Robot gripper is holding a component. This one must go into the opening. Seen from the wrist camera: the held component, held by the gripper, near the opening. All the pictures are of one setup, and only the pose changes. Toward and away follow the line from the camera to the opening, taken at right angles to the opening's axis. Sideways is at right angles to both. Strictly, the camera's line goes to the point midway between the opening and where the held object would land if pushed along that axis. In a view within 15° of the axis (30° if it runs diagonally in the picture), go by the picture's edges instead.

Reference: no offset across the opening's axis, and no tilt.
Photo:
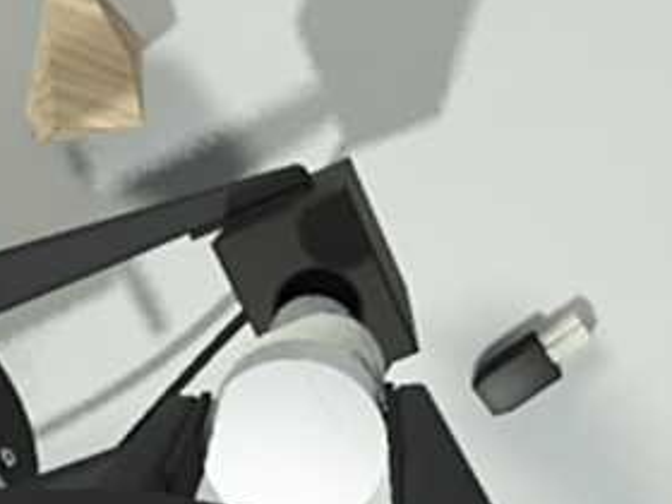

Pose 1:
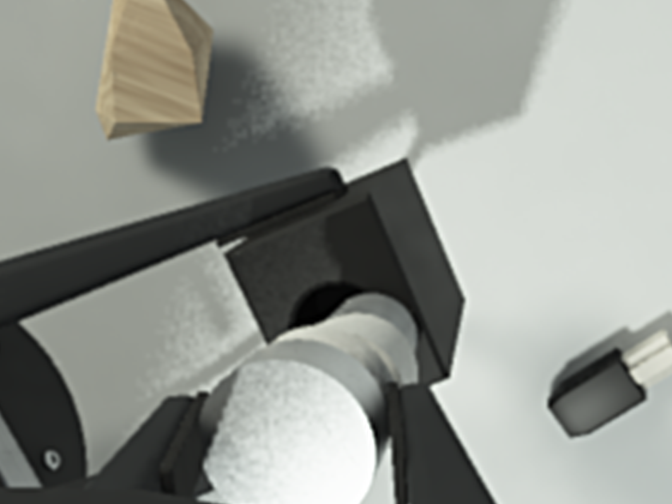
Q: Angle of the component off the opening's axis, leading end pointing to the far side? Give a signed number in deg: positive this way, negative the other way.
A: -3
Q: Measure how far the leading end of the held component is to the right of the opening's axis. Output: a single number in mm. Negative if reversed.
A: +6.4
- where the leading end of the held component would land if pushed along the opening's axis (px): [376, 333]
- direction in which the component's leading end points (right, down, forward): [0.16, -0.33, 0.93]

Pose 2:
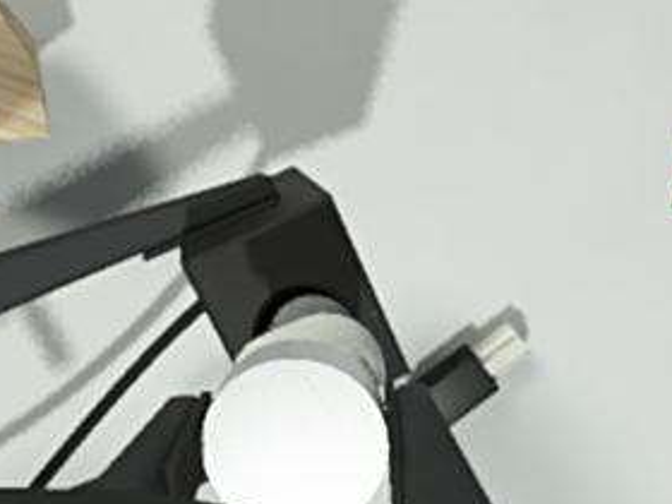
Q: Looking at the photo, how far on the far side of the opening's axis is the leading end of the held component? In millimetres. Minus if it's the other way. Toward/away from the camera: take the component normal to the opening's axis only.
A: +1.0
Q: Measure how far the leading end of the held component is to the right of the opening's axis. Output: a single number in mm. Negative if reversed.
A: +1.5
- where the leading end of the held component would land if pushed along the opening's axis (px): [312, 335]
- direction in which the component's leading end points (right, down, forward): [-0.07, -0.33, 0.94]

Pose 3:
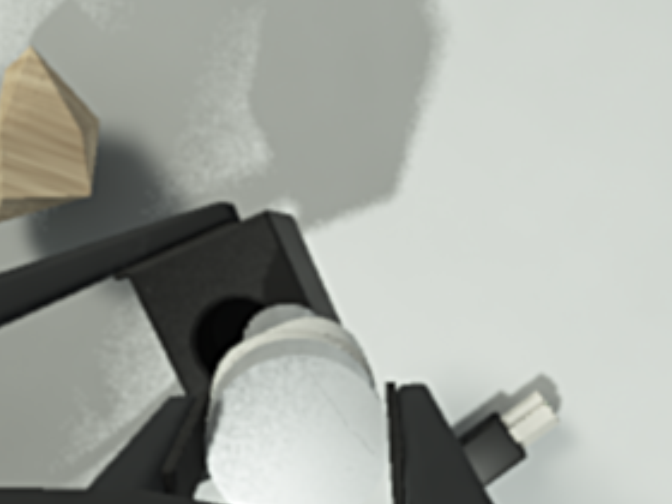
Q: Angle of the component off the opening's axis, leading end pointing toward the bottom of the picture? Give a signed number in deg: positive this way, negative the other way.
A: -7
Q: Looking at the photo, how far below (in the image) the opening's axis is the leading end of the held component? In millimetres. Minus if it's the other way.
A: -0.3
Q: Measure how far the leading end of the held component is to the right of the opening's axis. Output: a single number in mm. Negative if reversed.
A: +10.3
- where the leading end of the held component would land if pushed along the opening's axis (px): [292, 340]
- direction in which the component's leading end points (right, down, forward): [-0.17, -0.29, 0.94]

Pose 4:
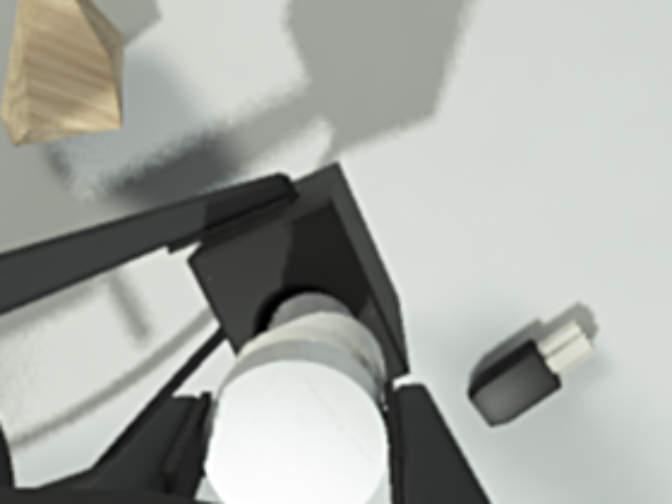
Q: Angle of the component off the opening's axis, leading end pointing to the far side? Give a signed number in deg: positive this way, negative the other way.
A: 0
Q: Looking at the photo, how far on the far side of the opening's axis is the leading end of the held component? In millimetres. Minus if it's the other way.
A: -1.8
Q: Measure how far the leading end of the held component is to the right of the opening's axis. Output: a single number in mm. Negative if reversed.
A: +2.2
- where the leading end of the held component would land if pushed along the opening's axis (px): [315, 324]
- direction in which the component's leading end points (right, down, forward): [-0.07, -0.34, 0.94]

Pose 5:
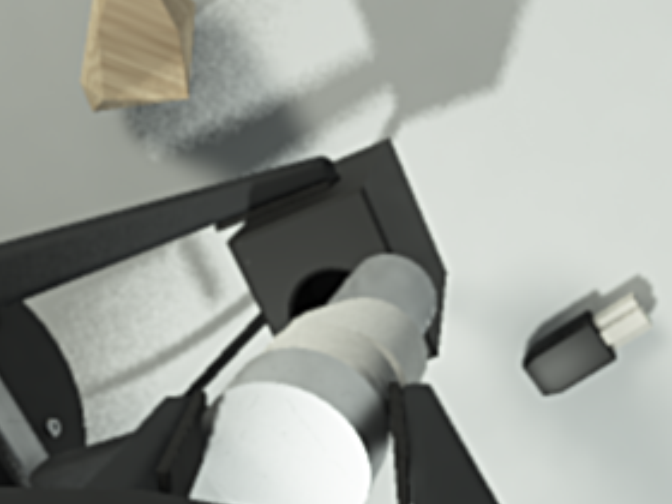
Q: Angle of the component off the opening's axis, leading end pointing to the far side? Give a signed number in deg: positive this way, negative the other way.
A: -11
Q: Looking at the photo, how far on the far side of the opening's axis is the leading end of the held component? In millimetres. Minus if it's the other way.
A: -13.4
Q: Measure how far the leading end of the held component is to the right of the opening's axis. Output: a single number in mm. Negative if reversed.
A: +9.4
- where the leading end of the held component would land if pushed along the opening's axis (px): [400, 269]
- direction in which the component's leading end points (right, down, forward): [0.24, -0.50, 0.83]

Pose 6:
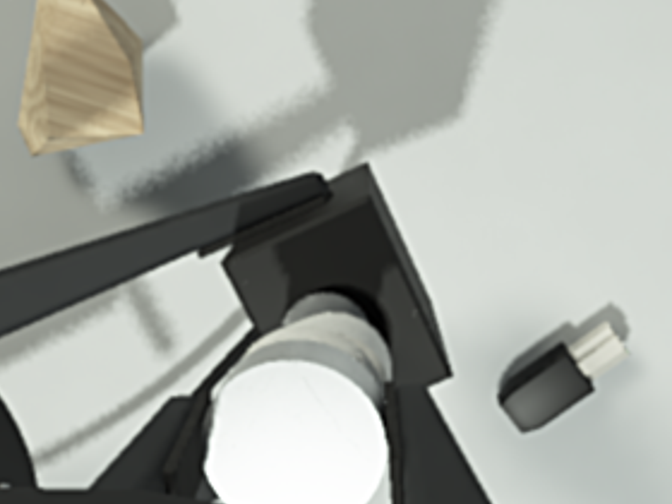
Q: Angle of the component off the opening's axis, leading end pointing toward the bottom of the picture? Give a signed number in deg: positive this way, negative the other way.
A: -1
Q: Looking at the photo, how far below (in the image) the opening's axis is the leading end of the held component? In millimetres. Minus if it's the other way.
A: 0.0
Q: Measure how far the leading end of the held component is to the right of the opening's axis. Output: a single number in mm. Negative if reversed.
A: -2.8
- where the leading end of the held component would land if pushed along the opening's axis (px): [326, 335]
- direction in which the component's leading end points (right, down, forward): [-0.02, -0.34, 0.94]

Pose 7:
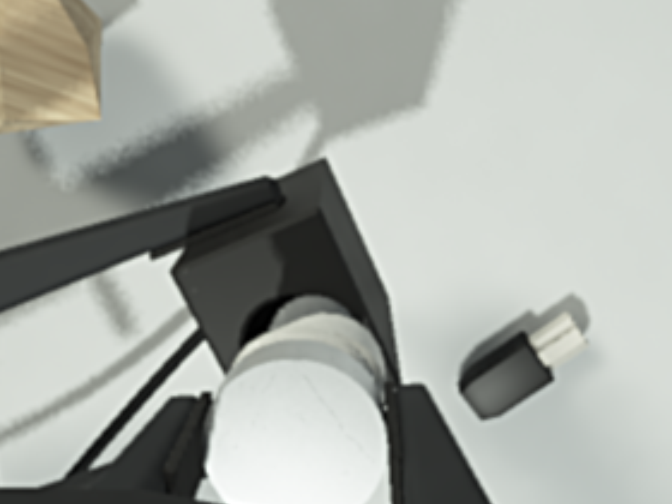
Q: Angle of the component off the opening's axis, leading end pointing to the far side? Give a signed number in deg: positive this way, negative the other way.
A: +3
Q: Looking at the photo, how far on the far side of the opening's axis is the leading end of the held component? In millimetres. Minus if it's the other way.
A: -2.2
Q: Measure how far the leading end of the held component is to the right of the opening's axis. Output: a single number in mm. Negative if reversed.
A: +4.2
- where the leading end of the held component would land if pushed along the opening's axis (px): [314, 336]
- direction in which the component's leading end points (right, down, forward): [-0.07, -0.33, 0.94]
